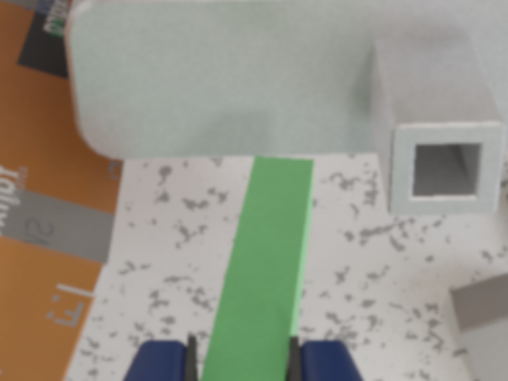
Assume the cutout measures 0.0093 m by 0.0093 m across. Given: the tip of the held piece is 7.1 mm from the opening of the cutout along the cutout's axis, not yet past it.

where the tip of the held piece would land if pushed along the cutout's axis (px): (282, 155)

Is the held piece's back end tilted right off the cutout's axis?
no

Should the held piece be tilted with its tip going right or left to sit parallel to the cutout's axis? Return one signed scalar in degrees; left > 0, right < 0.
+5.4

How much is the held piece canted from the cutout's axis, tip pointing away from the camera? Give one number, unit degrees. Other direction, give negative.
+8.2

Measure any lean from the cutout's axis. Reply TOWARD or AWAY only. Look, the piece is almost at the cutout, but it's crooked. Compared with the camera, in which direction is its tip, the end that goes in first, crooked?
AWAY
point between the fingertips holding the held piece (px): (243, 379)
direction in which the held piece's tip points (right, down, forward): [0.12, -0.43, 0.90]

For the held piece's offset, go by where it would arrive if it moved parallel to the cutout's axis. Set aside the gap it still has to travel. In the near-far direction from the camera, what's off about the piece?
It's too near the camera.
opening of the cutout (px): (445, 171)
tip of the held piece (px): (283, 183)
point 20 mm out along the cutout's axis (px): (470, 260)

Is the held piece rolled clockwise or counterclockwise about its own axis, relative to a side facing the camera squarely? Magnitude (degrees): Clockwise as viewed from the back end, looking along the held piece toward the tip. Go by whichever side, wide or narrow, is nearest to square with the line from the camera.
counterclockwise, 7.8°

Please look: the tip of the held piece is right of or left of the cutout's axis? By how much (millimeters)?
left, 22.6 mm

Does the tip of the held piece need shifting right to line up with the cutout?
yes
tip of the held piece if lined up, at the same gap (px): (453, 201)
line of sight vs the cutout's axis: 36.0°
